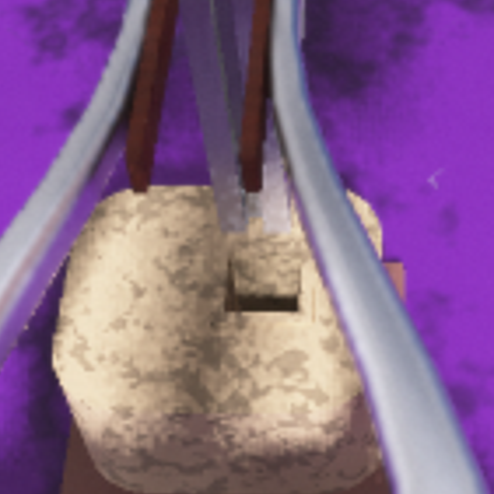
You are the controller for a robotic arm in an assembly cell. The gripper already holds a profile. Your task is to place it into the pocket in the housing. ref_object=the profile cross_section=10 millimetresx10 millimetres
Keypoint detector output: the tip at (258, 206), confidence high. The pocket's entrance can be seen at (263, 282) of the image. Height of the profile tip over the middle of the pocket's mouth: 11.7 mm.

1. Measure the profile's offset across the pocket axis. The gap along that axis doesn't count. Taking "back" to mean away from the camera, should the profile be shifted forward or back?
forward
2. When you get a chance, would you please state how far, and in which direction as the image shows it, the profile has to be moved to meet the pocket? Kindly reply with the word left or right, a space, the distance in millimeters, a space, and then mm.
left 1 mm
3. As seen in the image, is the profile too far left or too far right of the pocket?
Too far right
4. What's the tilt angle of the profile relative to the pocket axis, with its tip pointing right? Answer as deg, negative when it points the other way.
0
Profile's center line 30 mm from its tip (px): (235, 53)
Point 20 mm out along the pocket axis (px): (248, 193)
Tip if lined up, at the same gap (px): (255, 232)
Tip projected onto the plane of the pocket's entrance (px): (266, 256)
